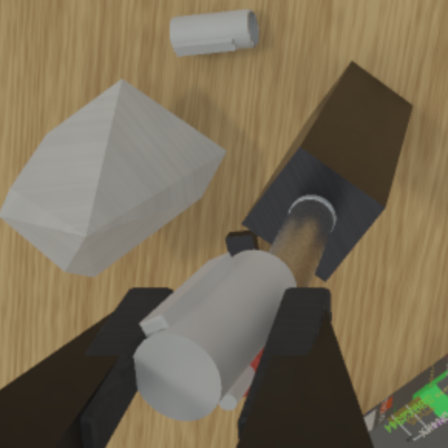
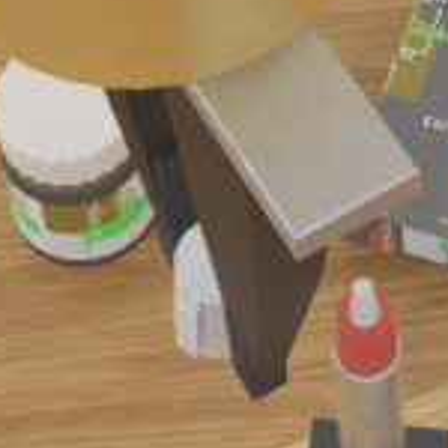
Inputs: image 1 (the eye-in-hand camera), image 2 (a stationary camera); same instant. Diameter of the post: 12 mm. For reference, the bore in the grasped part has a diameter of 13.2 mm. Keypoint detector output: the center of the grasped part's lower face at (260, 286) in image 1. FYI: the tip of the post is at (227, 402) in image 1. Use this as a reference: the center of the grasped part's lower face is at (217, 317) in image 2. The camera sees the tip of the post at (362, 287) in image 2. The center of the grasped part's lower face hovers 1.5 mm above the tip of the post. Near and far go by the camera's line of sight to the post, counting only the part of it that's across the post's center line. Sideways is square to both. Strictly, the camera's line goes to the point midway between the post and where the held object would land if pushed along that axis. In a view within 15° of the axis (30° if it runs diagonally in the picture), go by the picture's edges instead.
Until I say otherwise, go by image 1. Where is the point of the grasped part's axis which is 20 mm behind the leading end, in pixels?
(209, 341)
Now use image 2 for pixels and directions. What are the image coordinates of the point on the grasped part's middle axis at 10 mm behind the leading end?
(217, 300)
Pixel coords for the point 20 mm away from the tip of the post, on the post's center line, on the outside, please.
(359, 233)
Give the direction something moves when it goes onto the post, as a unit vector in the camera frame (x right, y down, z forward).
[0.02, 0.68, 0.73]
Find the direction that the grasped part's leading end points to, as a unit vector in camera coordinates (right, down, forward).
[-0.06, 0.56, 0.83]
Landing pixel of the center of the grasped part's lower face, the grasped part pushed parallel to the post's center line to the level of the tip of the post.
(217, 321)
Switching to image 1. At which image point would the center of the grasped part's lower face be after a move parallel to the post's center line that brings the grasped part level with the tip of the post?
(262, 282)
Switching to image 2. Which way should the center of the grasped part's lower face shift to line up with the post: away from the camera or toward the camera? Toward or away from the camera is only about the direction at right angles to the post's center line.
away
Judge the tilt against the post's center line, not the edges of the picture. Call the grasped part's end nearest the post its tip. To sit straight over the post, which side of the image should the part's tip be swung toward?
Right
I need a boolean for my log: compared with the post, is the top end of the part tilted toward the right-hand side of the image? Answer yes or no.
yes
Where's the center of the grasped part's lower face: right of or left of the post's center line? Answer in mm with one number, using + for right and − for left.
-27.3
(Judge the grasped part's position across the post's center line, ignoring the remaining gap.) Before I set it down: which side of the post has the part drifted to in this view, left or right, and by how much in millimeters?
Left, 27.3 millimeters
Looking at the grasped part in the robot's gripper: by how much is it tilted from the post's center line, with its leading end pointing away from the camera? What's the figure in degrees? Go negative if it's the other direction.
10.0
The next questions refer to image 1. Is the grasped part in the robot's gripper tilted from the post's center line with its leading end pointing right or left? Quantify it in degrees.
9.8 degrees right
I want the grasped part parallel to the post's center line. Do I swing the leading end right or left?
left
